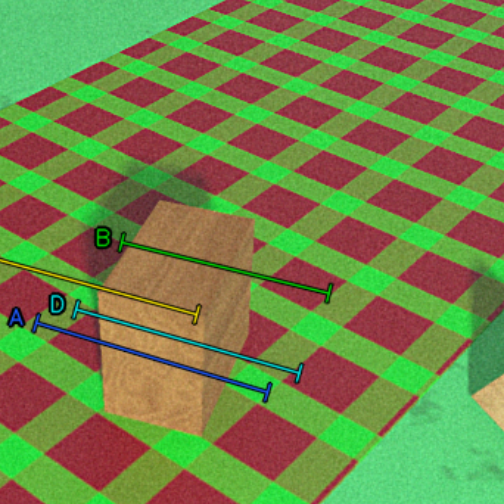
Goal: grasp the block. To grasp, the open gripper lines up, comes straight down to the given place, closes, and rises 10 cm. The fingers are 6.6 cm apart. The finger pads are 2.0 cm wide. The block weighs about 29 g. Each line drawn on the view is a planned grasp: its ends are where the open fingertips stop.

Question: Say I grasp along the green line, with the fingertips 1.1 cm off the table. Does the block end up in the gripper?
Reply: No.
